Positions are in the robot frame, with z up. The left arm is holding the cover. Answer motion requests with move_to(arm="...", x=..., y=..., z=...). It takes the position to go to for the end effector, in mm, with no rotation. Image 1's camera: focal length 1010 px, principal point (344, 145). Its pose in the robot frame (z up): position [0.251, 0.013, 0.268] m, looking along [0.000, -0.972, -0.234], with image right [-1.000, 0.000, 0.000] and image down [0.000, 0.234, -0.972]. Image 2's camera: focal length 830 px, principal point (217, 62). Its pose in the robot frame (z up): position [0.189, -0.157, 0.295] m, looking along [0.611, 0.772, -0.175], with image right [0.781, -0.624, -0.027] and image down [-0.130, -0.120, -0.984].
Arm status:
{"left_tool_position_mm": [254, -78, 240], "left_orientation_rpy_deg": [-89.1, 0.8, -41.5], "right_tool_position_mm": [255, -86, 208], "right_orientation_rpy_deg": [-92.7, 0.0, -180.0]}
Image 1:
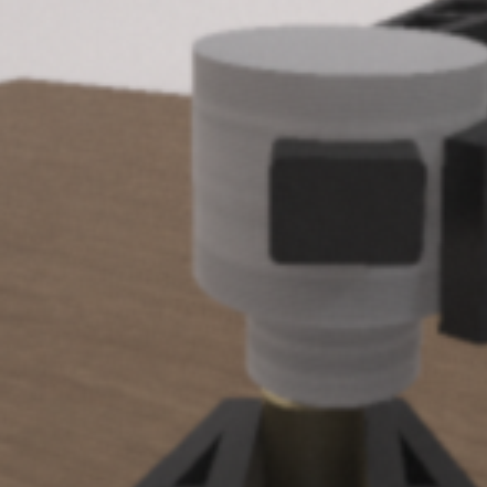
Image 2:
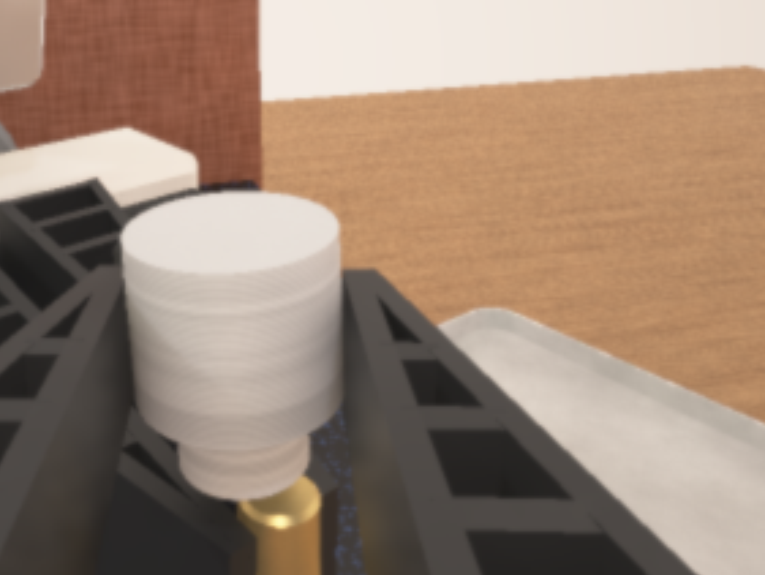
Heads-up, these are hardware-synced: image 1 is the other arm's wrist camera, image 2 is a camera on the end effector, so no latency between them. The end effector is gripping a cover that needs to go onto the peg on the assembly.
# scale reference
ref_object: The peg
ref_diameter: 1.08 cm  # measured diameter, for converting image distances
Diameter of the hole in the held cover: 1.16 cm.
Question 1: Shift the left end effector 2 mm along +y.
move_to(arm="left", x=254, y=-76, z=240)
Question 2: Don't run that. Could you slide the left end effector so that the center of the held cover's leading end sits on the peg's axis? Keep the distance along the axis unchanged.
move_to(arm="left", x=256, y=-83, z=240)
